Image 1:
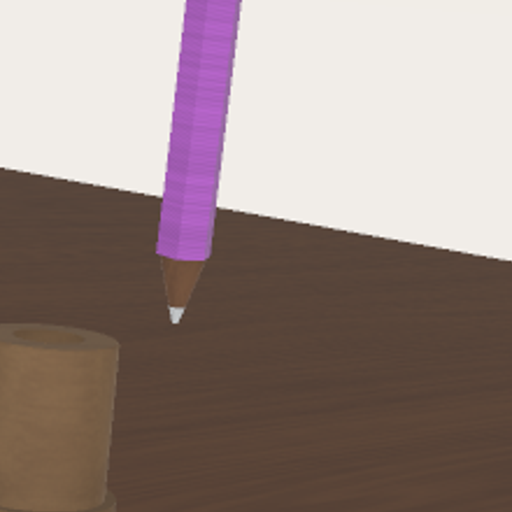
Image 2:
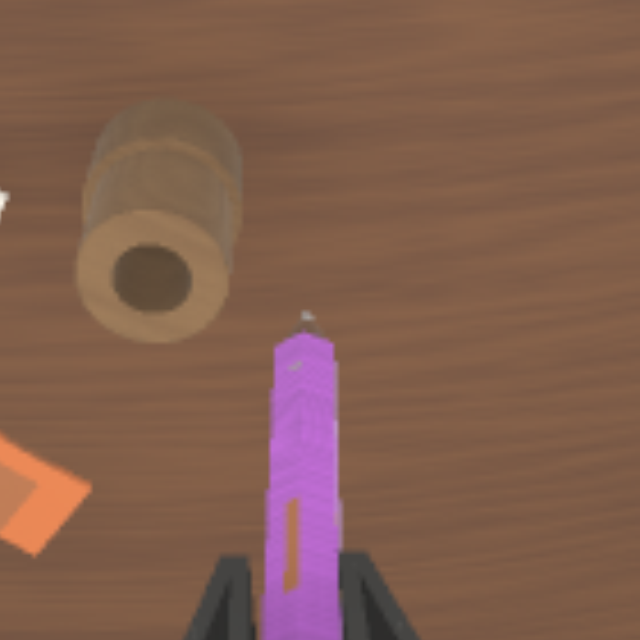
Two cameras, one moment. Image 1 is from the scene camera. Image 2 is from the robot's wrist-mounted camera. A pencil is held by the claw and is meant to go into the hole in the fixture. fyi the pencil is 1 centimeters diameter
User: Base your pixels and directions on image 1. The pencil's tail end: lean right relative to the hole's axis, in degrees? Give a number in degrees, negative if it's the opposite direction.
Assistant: 1
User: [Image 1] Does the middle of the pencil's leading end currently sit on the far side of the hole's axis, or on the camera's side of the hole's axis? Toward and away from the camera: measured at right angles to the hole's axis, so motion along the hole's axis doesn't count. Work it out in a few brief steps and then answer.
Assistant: Image 1: leading end at (174, 323), hole at (48, 336)
Image 2: leading end at (305, 314), hole at (151, 279)
Let g be the gap along the axis, d the offset away from image 1's camera, and s the offset to the right in image 1
s ≈ 21.9 mm
In image 1 it looks 4.4 mm out along the axis: 0.98 g + 0.18 d - 0.01 s = 4.4
In image 2 it looks 2.2 mm out along the axis: 0.45 g - 0.76 d + 0.46 s = 2.2
Solving: g = 2.5 mm, d = 11.9 mm
Answer: Far side
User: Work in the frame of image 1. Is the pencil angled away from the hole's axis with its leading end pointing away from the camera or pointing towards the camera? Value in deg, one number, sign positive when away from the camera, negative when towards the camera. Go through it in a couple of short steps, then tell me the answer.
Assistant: If it were straight, the pencil would be seen about 81° from end-on
It's seen about 75° from end-on
Its tail end leans 81 - 75 = 6° towards the camera, so its leading end points away from the camera
Answer: 6
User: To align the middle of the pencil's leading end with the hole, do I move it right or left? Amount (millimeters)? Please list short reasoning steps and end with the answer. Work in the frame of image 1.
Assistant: Leading end at (174, 323), hole at (48, 336)
Gap along the axis ≈ 2.5 mm
Pushed straight in, it lands at (173, 336)
Its miss has a component of 124.3 px right
Scale that way ≈ 5.67 px/mm
Offset = 124.3 / 5.67 = 21.9 mm
Answer: Left, 21.9 mm
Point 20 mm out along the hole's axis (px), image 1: (58, 221)
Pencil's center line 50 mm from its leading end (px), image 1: (208, 44)
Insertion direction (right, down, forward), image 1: [-0.09, 0.98, 0.15]
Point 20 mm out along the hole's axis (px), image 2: (143, 338)
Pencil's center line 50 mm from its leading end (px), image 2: (304, 512)
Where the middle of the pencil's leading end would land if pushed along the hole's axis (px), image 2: (305, 307)
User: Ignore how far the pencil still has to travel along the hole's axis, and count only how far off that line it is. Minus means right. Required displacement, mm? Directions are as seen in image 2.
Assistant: 24.6 mm
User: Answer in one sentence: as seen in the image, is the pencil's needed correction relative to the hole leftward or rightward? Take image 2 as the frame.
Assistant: Its needed correction is leftward.
